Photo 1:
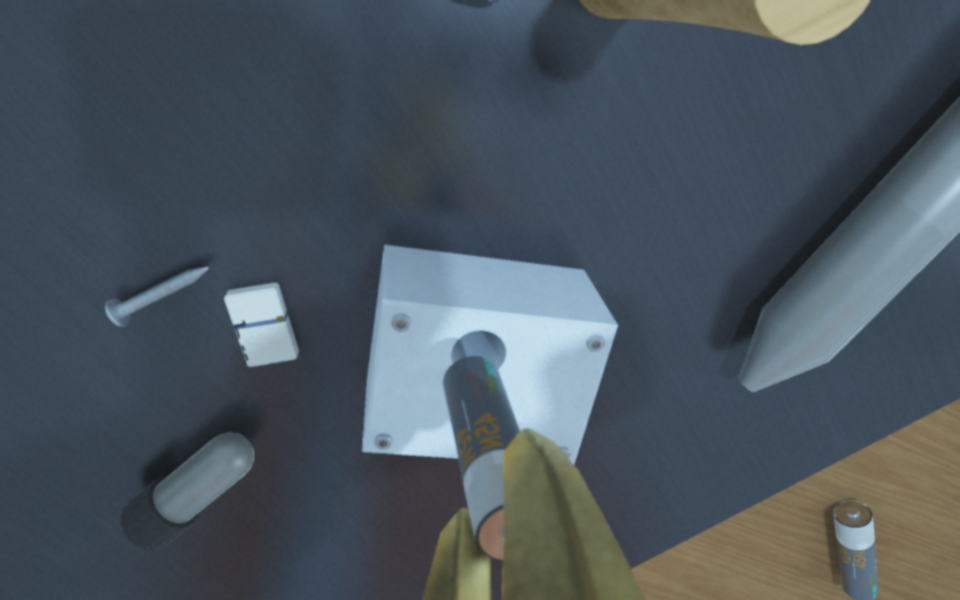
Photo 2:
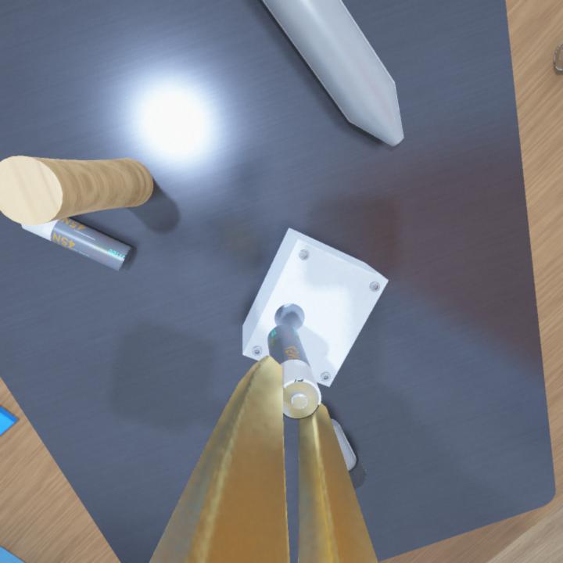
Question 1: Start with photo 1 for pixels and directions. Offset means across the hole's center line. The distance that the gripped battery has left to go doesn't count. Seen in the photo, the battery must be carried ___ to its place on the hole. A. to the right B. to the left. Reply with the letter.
A
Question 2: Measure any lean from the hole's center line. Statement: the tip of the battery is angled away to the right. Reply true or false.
false
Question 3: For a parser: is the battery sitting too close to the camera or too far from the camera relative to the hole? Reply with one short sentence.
It is too close to the camera.
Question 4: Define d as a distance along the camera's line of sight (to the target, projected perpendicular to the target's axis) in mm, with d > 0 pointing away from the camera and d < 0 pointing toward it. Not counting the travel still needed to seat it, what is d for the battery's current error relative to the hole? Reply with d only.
-5
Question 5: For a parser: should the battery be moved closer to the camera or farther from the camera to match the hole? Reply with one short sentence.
It should be moved farther from the camera.
